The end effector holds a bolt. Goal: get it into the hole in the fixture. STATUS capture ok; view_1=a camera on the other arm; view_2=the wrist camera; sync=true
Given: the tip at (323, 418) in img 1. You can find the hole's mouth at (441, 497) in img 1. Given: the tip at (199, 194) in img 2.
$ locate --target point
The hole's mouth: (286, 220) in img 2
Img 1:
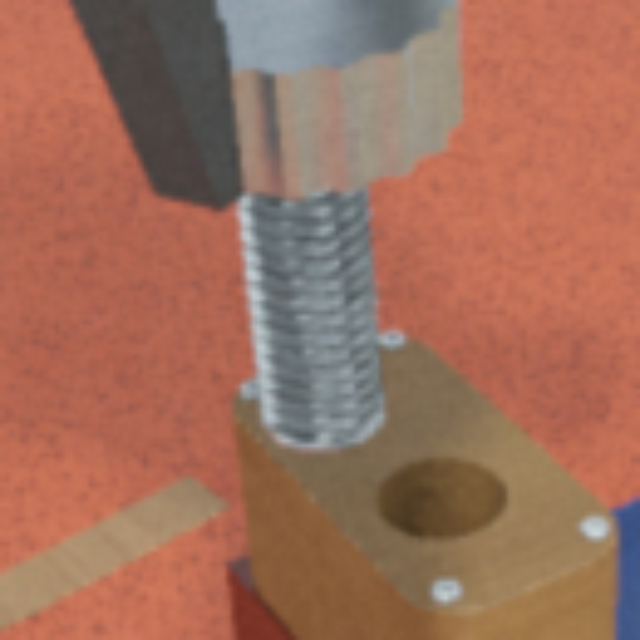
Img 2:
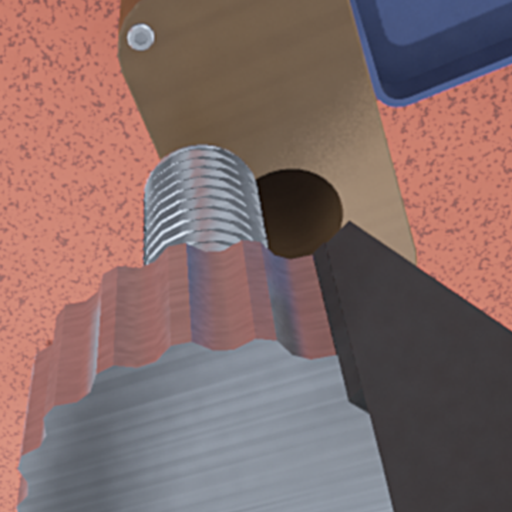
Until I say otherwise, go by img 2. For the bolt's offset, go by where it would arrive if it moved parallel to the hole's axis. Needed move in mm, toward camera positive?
-14 mm
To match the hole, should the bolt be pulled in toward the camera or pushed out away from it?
Pushed out
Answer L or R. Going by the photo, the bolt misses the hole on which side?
L
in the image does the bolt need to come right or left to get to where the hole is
right
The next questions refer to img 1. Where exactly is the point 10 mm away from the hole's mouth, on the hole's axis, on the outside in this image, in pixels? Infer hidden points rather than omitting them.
(439, 448)
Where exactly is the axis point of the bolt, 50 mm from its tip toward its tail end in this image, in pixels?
(298, 138)
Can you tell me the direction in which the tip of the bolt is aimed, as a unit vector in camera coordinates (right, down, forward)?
[-0.01, 0.76, 0.65]
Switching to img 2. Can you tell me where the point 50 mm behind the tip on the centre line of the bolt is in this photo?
(214, 381)
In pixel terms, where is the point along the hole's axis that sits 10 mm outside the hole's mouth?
(292, 248)
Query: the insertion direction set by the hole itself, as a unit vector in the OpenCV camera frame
[0.02, -0.65, 0.76]
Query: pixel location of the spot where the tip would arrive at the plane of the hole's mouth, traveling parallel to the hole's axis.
(197, 166)
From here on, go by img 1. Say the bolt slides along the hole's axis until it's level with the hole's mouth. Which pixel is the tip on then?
(328, 469)
